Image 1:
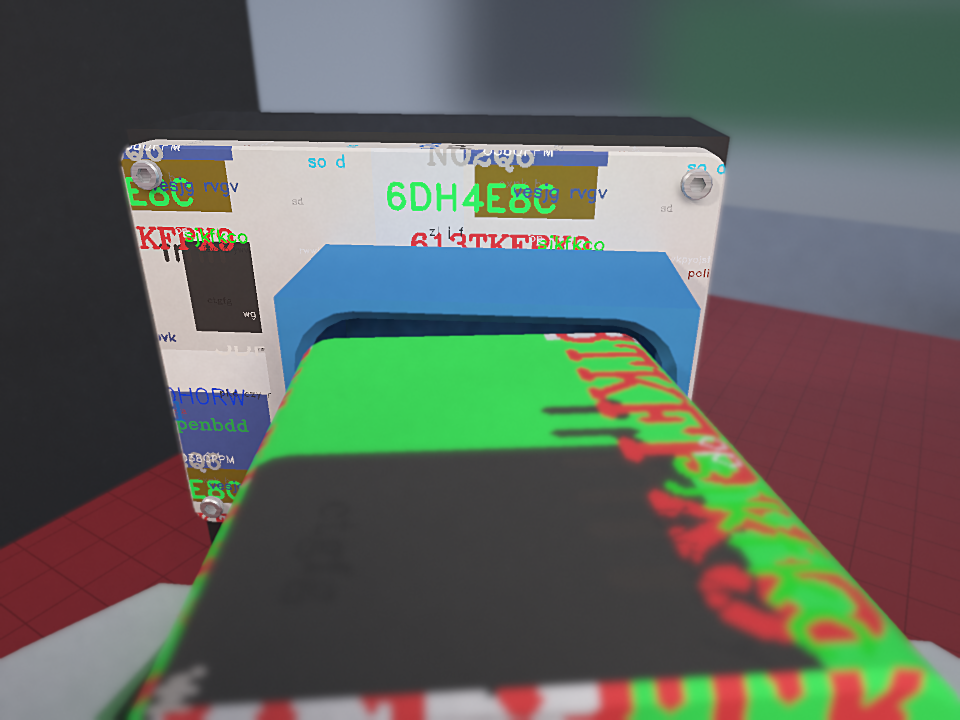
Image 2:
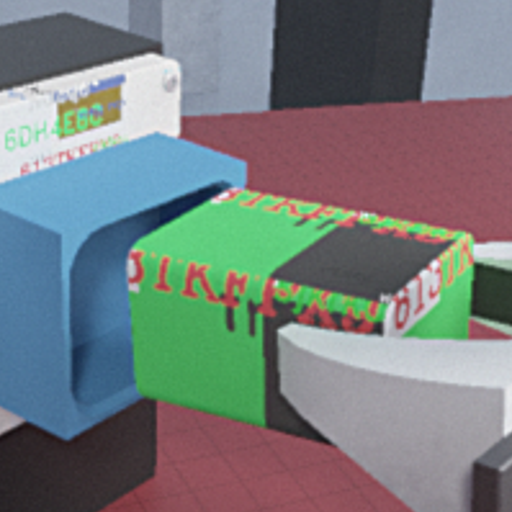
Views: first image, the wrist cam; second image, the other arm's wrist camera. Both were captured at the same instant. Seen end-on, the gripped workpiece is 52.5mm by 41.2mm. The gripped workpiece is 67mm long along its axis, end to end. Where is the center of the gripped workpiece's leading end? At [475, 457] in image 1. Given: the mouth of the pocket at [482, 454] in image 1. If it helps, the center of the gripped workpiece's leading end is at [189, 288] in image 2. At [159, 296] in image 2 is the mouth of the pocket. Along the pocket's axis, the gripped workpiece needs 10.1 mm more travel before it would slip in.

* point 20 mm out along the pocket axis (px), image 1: [473, 527]
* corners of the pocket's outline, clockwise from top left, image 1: [300, 321], [671, 332], [639, 569], [327, 554]
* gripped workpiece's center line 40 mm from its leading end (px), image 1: [502, 639]
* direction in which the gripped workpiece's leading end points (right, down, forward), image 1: [-0.08, -0.35, 0.94]
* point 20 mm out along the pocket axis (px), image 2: [219, 321]
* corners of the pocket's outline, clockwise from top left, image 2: [74, 244], [236, 180], [228, 337], [77, 420]
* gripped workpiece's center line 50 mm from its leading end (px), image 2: [365, 329]
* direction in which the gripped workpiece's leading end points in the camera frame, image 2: [-0.92, -0.22, 0.32]
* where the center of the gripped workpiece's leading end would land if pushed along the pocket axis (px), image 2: [158, 276]
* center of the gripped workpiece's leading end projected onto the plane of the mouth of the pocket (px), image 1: [479, 425]
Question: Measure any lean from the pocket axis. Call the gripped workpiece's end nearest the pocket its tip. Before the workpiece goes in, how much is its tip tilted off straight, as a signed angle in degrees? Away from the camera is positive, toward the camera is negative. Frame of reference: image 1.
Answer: +6°
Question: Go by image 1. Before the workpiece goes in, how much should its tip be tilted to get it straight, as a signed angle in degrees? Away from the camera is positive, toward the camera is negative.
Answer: -6°
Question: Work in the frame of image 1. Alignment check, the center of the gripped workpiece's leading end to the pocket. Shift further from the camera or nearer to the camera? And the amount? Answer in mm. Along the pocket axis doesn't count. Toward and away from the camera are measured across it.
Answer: further, 5.9 mm
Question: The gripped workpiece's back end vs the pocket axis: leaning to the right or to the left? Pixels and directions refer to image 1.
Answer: right
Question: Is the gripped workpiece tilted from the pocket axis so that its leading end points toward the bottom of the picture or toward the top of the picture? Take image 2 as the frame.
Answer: down
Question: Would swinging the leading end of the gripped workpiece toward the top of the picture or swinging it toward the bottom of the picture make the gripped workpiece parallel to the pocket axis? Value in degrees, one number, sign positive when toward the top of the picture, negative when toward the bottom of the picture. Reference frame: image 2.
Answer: 9
